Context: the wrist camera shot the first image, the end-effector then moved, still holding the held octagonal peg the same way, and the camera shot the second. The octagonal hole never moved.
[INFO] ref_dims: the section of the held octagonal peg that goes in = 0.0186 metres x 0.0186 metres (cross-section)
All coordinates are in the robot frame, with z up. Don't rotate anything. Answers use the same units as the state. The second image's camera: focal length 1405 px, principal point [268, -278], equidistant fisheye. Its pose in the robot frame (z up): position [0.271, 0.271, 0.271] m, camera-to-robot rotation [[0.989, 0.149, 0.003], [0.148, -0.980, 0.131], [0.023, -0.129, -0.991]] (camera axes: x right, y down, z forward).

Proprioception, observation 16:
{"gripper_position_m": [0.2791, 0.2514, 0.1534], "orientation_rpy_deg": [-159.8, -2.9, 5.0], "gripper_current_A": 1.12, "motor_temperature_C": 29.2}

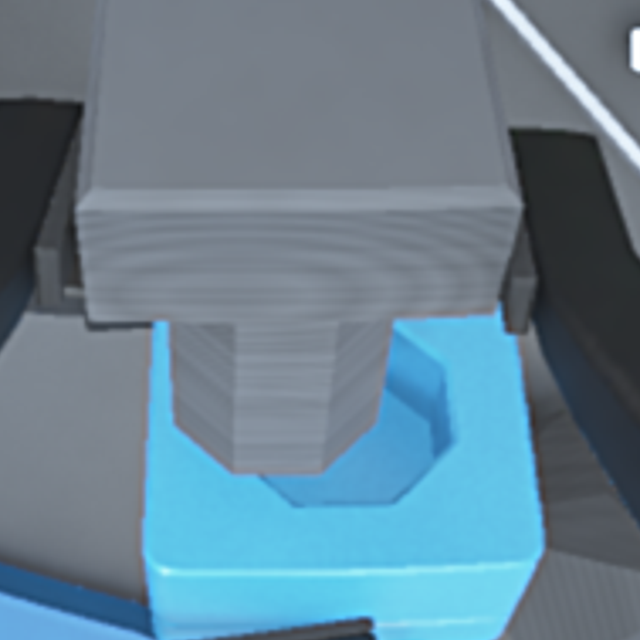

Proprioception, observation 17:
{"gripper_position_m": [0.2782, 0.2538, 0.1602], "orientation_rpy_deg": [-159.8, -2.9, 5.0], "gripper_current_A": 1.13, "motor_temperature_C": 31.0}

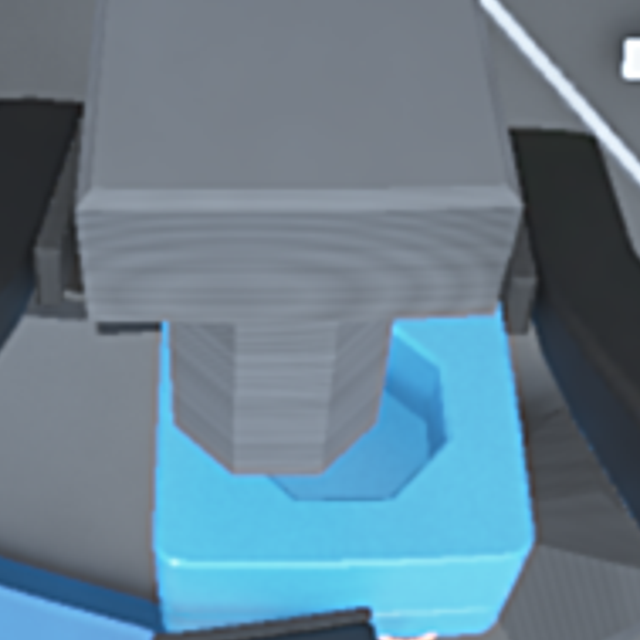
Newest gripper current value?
1.13 A
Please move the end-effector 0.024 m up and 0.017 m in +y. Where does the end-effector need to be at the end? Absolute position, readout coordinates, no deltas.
[0.2782, 0.2708, 0.1842]
